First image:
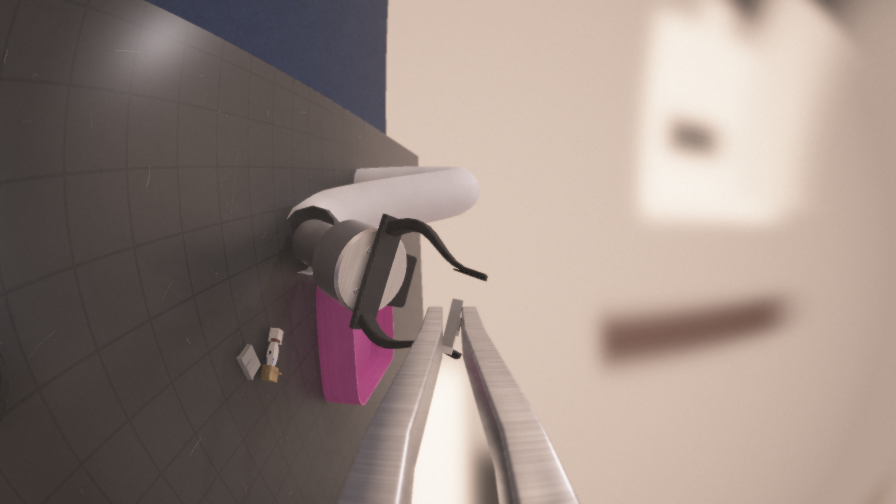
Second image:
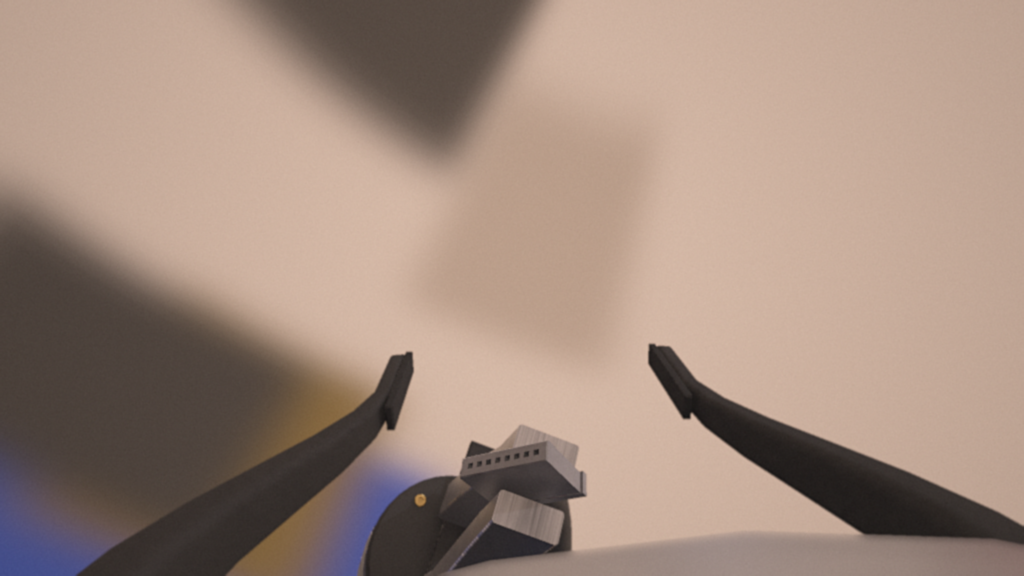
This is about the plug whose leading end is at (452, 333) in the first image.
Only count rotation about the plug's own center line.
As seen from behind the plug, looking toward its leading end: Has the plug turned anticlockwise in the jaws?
no

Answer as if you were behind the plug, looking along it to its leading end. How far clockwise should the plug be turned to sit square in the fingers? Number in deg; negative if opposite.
-13

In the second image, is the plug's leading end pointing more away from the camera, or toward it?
toward
